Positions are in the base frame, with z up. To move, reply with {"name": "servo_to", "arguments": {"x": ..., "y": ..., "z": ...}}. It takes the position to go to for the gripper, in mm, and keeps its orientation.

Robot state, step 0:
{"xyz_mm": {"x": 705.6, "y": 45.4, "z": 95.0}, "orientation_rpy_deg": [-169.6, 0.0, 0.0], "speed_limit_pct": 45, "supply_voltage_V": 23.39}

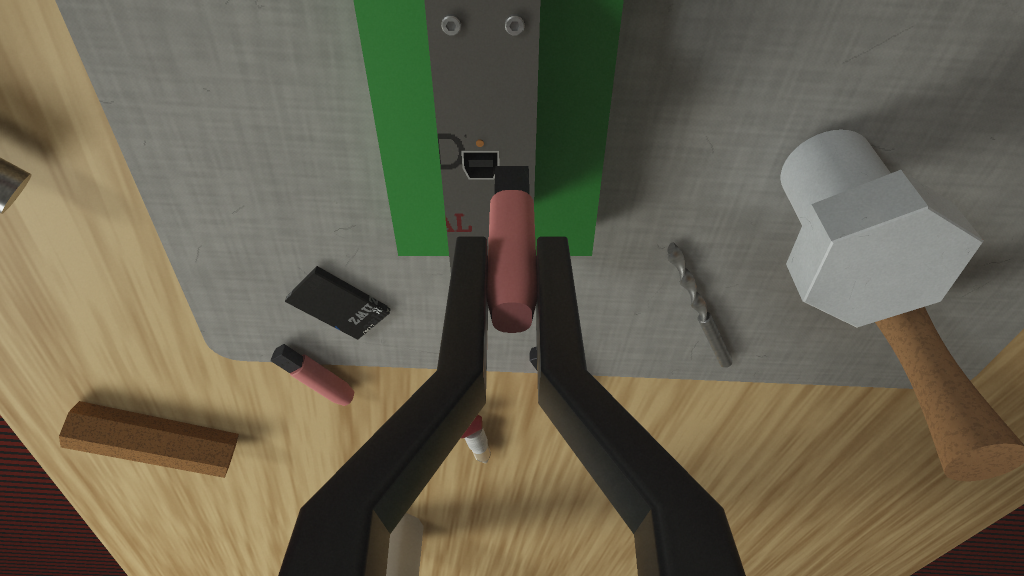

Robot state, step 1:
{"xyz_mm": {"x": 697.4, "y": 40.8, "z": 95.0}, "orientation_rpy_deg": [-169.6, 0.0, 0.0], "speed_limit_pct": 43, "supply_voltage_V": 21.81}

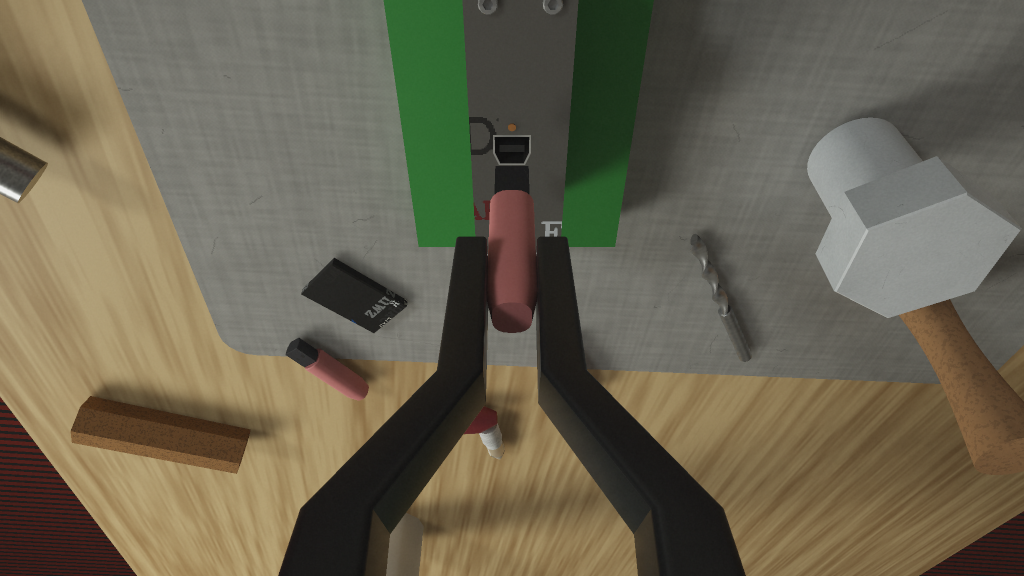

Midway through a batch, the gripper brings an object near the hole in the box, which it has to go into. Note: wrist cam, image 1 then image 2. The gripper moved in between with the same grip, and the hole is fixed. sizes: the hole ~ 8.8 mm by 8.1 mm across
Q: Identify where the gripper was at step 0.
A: {"x": 705.6, "y": 45.4, "z": 95.0}
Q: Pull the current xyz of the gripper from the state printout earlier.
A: {"x": 697.4, "y": 40.8, "z": 95.0}
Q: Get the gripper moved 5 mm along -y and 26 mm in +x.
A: {"name": "servo_to", "arguments": {"x": 723.4, "y": 35.8, "z": 95.0}}
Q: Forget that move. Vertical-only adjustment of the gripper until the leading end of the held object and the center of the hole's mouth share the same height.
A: {"name": "servo_to", "arguments": {"x": 697.4, "y": 40.8, "z": 83.1}}
